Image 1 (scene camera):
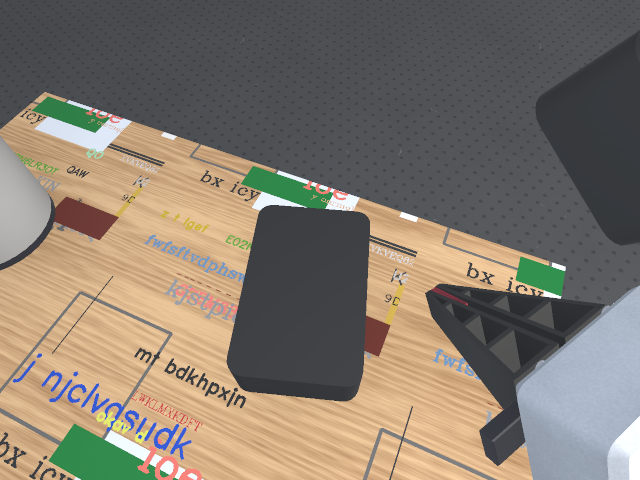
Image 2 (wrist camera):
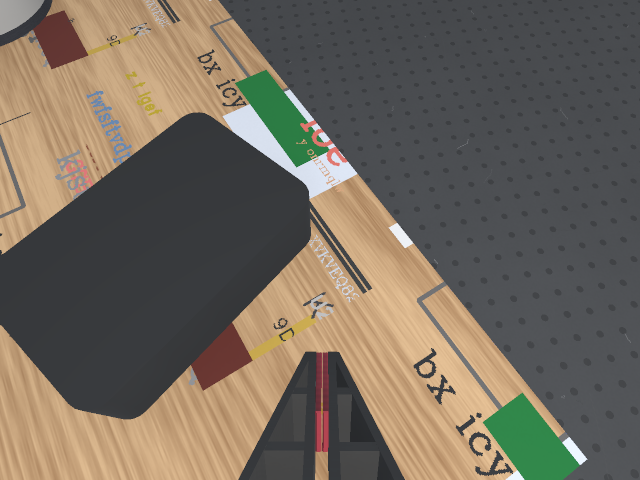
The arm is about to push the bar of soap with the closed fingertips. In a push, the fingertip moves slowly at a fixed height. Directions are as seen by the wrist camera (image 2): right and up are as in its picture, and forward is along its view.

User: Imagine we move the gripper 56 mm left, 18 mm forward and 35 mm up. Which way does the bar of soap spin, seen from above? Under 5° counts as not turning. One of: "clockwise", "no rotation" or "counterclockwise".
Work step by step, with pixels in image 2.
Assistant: The push goes from [322, 370] to [158, 252].
In image 2, it goes mostly left.
The center of mass is at [165, 254].
The push's line passes through the center of mass.
Pushing left, through the center of mass, slides it with almost no turn.
Answer: no rotation
